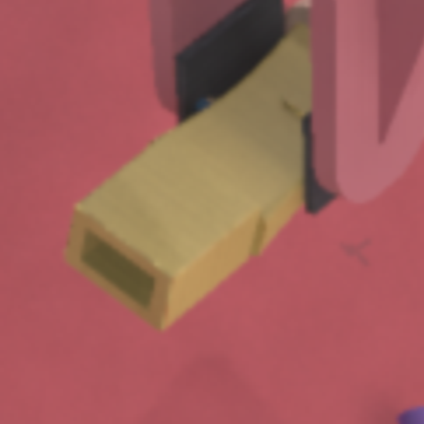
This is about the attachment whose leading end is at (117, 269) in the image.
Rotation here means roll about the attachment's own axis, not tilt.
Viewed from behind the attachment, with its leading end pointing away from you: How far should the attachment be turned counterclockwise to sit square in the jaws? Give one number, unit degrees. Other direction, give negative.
-13
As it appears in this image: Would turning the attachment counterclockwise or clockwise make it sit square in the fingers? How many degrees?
13 degrees counterclockwise
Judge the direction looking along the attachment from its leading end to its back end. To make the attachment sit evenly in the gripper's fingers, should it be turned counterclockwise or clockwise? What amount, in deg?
13 degrees counterclockwise
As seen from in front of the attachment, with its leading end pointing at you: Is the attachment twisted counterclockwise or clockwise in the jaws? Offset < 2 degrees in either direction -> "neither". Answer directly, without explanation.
clockwise
